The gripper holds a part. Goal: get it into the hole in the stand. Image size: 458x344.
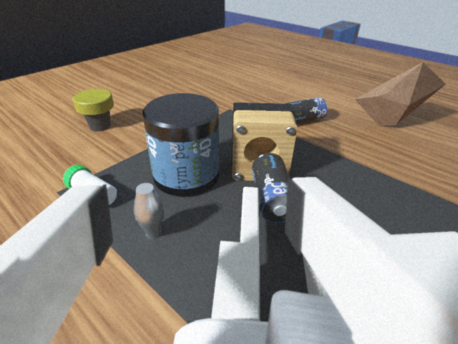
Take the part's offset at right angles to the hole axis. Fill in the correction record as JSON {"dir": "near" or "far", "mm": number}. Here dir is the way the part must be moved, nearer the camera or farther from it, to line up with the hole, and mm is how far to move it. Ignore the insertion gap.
{"dir": "near", "mm": 2.5}
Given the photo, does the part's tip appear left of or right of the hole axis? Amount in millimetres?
Right, 3.7 mm
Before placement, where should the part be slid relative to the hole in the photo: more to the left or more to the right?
It should be slid more to the left.
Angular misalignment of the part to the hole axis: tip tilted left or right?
Left
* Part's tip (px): [267, 166]
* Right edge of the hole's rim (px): [278, 149]
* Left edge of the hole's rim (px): [245, 154]
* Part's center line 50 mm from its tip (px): [280, 209]
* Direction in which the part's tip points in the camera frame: [-0.06, -0.60, 0.79]
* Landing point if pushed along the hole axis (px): [266, 154]
